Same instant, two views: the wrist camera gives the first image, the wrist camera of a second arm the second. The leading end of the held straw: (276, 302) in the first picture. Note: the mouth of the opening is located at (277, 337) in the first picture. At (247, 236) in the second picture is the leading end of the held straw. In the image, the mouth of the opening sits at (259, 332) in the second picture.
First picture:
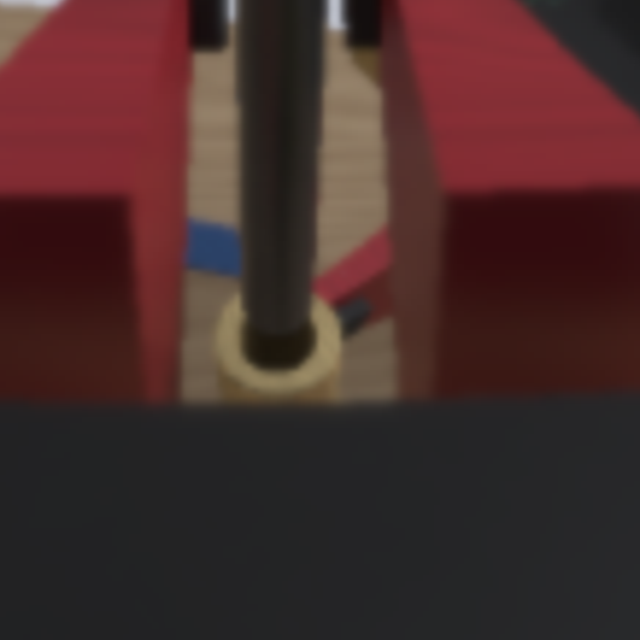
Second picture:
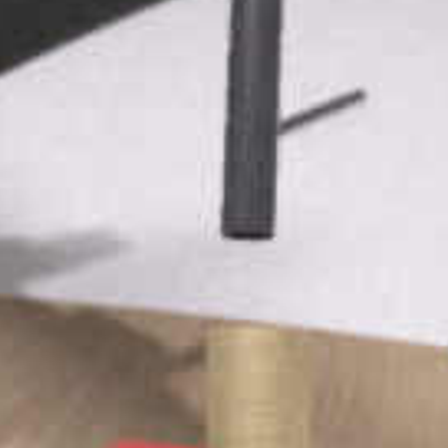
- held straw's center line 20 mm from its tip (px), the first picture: (278, 196)
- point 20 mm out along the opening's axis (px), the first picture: (275, 253)
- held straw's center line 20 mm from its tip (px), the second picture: (253, 92)
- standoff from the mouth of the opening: 12.9 mm
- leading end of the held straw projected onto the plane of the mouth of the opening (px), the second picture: (247, 333)
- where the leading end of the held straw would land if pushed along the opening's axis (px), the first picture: (278, 353)
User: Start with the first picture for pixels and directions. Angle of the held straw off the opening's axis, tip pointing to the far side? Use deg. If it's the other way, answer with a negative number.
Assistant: -3
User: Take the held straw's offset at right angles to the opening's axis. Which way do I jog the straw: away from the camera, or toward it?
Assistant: away
